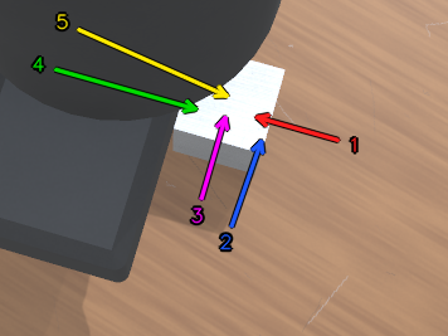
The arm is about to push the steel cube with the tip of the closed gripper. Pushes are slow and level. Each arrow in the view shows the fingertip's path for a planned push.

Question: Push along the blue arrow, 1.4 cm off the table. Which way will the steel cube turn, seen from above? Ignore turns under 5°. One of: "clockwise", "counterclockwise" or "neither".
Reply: counterclockwise
